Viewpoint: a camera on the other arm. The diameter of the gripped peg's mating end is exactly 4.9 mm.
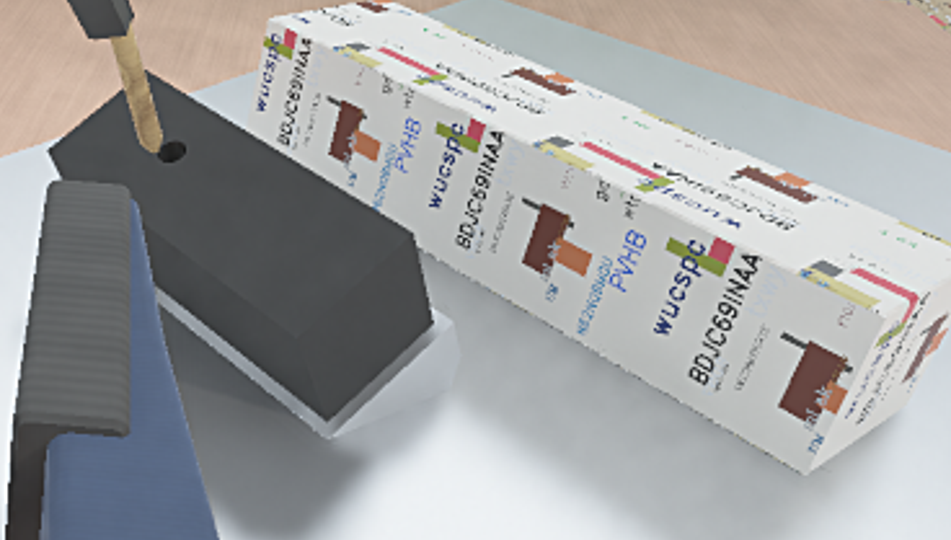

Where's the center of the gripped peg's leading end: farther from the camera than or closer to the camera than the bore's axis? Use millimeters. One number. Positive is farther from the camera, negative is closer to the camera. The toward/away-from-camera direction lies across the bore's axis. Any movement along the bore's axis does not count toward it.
-2.7
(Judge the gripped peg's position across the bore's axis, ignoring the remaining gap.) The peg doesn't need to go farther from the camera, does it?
Yes, it does.
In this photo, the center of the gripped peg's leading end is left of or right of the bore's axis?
Left
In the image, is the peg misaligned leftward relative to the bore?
Yes
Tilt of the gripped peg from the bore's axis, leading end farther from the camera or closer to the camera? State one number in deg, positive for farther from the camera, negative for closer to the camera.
-12
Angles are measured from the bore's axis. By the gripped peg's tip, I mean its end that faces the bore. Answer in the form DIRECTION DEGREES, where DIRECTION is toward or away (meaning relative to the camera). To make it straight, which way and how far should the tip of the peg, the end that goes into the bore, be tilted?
away 12
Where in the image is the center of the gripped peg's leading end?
[154, 150]
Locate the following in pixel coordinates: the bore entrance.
[172, 151]
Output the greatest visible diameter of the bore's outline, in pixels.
30
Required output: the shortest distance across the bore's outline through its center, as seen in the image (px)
20
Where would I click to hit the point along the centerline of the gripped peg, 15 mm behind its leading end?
[137, 89]
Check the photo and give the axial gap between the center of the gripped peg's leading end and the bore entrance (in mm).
4.9
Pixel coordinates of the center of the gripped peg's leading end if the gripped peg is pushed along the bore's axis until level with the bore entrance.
[160, 166]
